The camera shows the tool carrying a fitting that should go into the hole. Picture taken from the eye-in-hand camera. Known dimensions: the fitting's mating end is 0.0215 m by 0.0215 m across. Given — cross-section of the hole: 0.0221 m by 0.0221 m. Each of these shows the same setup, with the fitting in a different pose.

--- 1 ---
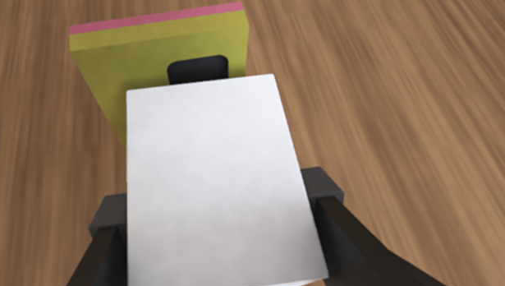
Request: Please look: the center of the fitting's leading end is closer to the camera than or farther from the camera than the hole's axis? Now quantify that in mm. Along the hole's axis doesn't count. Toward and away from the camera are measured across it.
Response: Farther, 3 mm
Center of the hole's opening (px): [199, 82]
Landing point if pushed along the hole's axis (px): [199, 88]
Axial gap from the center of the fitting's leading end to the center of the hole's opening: 6 mm

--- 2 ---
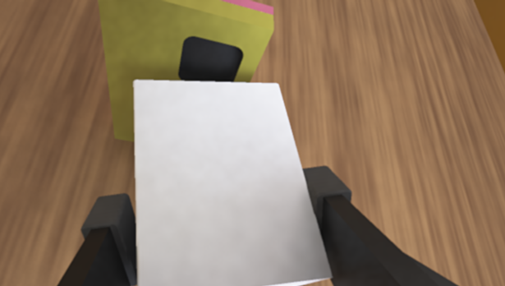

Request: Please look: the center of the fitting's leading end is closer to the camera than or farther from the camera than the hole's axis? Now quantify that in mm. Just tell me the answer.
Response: Farther, 5 mm
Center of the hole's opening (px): [209, 65]
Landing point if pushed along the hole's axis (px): [203, 74]
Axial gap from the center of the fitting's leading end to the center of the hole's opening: 13 mm

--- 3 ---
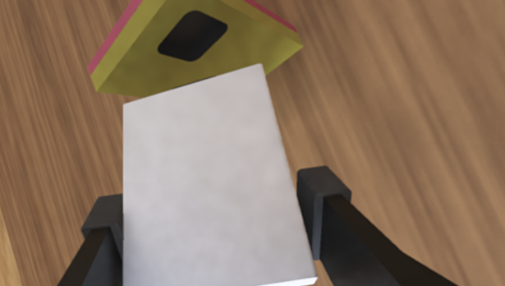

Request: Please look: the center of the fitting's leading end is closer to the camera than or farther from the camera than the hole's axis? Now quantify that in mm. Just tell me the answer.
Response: Farther, 4 mm
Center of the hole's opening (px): [193, 39]
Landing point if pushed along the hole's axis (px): [182, 50]
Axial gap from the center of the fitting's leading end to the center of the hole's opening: 21 mm

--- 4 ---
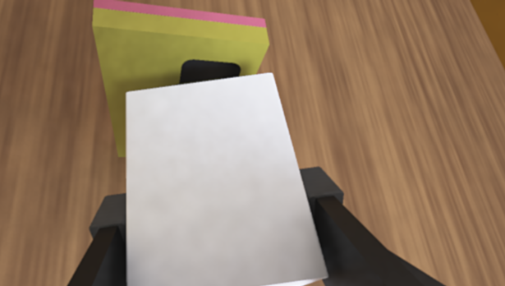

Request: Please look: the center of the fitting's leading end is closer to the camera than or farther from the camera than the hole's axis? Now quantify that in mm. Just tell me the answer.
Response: 0 mm
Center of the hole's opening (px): [208, 82]
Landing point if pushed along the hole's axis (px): [200, 82]
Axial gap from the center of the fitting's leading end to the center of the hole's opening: 8 mm

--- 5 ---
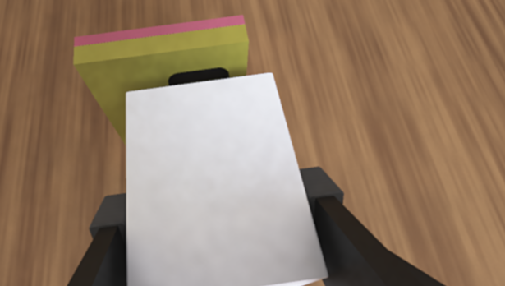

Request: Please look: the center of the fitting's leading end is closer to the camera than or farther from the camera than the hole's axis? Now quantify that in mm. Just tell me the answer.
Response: 0 mm
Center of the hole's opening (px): [200, 91]
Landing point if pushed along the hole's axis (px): [200, 91]
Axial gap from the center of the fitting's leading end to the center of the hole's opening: 4 mm

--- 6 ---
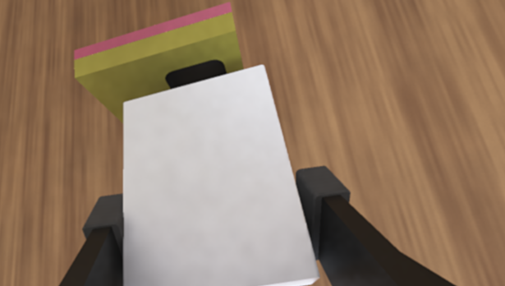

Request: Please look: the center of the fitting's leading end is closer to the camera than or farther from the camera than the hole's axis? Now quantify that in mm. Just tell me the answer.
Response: 0 mm
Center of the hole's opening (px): [199, 84]
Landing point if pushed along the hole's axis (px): [199, 84]
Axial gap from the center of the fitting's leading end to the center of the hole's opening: 7 mm

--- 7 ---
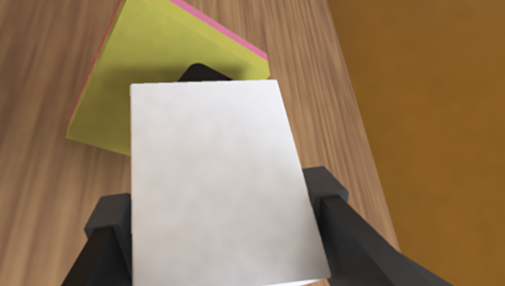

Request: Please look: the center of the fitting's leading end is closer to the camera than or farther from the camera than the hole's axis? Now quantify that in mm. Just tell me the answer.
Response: Closer, 5 mm
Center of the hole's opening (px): [203, 90]
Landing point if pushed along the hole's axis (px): [200, 80]
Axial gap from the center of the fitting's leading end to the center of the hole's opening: 9 mm

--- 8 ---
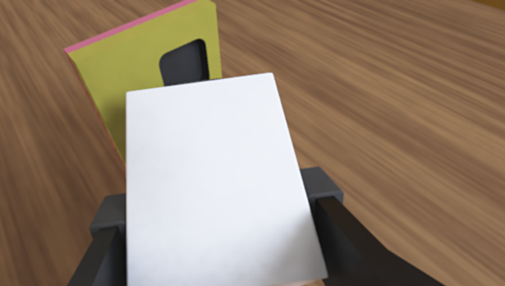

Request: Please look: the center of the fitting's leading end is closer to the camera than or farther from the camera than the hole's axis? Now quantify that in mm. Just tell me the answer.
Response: Closer, 3 mm
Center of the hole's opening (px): [186, 72]
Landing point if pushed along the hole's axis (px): [175, 78]
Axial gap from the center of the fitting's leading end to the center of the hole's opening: 19 mm
